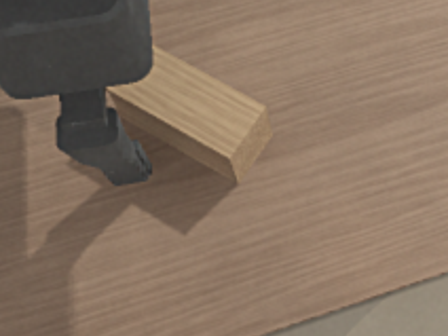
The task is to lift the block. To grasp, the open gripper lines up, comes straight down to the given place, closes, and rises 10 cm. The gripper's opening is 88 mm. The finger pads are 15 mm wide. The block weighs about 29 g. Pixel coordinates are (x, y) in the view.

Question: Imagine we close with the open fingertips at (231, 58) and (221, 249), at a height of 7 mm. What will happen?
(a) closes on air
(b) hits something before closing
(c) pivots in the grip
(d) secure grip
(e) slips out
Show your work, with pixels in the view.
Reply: Way in: clear.
The fingers overlap it by 22 mm from their tips.
Width at the pads: 38 mm
Once gripped, the pads press on it head-on.
Weight: about 29 g
Center of mass: (191, 112), 17 mm horizontally from the middle of where it's gripped
The pads can hold that.
Answer: d
